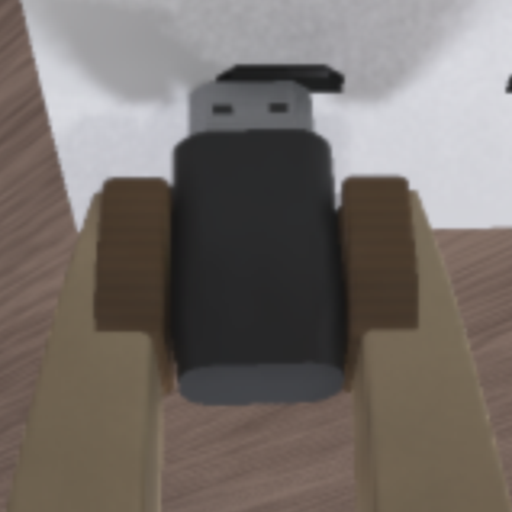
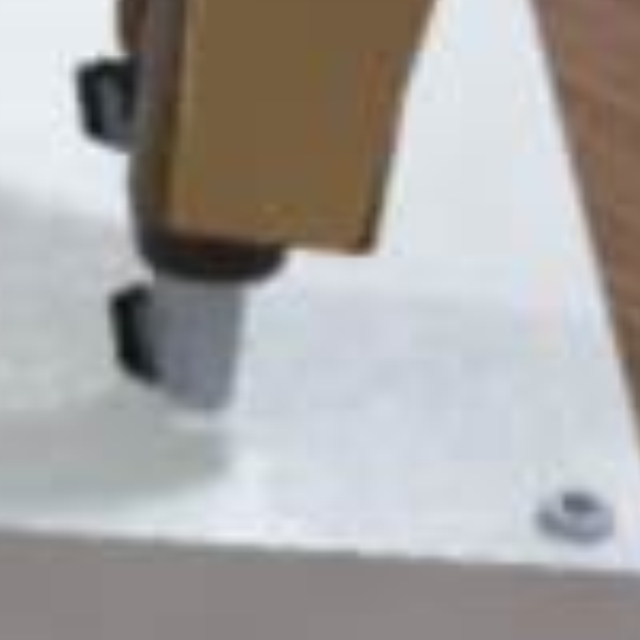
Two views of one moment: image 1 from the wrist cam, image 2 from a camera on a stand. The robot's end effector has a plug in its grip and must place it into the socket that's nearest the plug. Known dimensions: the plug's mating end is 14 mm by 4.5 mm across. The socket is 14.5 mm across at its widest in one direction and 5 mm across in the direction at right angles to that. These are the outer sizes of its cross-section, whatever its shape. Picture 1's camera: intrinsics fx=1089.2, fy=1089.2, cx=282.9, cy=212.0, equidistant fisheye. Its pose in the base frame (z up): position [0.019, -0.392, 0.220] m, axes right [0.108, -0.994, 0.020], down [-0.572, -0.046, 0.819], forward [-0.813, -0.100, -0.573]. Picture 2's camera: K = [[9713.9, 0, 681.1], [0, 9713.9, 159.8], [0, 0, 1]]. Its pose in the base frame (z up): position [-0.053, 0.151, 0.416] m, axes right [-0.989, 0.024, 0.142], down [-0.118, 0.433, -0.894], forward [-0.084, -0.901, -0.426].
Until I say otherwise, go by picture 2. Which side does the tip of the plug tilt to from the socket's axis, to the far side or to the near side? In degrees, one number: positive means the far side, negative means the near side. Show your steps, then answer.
Tip at (187, 357)
10 mm back along its center line: (206, 215)
If it were straight, that would be at (206, 217)
The difference has a component of 1.9 px to the far side
At about 6.94 px/mm, that's 1.9 / 6.94 = 0.3 mm
Its rear end leans asin(0.3 / 10) = 2° that way, so its tip points to the near side
So: -2
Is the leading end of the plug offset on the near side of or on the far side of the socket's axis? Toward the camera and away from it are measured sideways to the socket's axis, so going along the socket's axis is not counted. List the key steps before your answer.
Picture 2: tip at (187, 357), socket at (151, 334)
Picture 1: tip at (249, 93), socket at (280, 79)
Let g be the gap along the axis, d the offset away from picture 2's camera, and s the offset to the right in picture 2
s ≈ 2.5 mm
In picture 2 it looks -1.1 mm out along the axis: 0.89 g + 0.45 d = -1.1
In picture 1 it looks -3.5 mm across the axis (right is positive): 0.99 d - 0.16 s = -3.5
Solving: g = 0.3 mm, d = -3.1 mm
So: near side
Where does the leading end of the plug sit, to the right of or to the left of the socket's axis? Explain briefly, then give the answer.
Tip at (187, 357), socket at (151, 334)
Gap along the axis ≈ 0.3 mm
Pushed straight in, it lands at (186, 362)
Its miss has a component of 38.6 px right
Scale that way ≈ 15.73 px/mm
Offset = 38.6 / 15.73 = 2.5 mm
So: right
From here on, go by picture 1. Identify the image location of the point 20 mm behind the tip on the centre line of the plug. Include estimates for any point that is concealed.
(255, 239)
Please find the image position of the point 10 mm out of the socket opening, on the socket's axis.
(281, 148)
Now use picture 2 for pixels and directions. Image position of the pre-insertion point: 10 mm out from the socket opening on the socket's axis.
(170, 195)
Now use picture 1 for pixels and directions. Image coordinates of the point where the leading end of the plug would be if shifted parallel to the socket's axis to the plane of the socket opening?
(249, 91)
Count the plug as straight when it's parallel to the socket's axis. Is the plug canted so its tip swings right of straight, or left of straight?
Left
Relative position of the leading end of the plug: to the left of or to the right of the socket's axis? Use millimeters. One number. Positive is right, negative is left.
-3.5
